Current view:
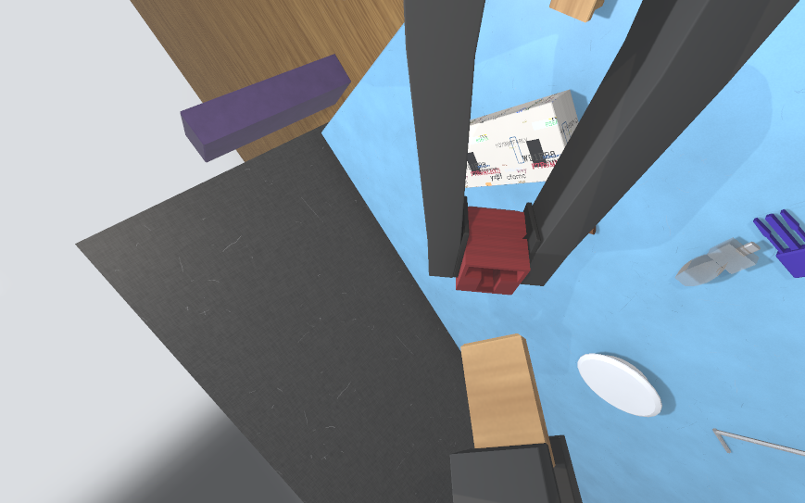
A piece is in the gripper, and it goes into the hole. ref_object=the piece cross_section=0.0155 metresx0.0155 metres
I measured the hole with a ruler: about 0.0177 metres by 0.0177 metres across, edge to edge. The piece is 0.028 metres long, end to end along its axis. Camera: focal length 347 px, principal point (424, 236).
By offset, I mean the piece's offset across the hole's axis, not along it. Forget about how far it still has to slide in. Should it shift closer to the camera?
No
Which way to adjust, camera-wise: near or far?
Far.
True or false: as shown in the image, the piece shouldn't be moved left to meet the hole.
False
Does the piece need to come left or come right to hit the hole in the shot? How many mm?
Left, 1 mm
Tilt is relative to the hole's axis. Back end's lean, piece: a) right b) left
a
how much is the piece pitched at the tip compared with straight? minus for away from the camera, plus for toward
+5°
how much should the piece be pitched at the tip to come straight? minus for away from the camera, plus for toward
-5°
